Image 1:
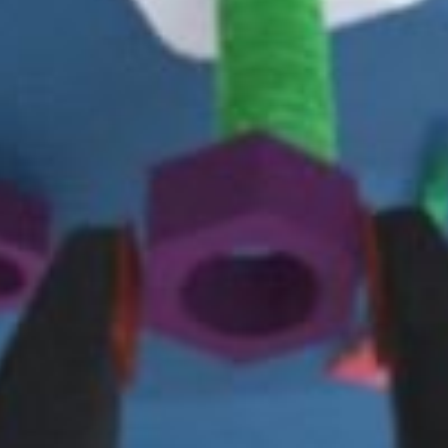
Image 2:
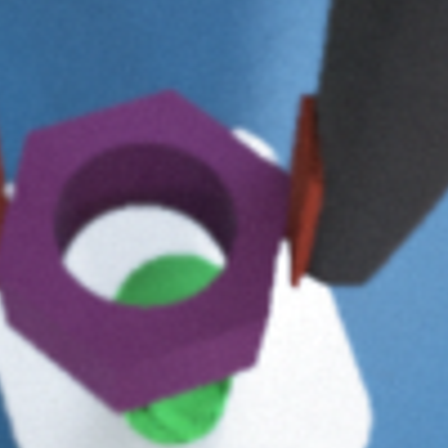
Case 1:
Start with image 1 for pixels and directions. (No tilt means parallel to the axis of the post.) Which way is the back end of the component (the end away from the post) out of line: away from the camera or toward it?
Toward it

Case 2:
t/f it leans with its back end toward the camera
true

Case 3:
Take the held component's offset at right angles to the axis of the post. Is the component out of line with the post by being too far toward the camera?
Yes

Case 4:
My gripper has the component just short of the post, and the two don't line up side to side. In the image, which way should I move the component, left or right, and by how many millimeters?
Right, 4.1 mm
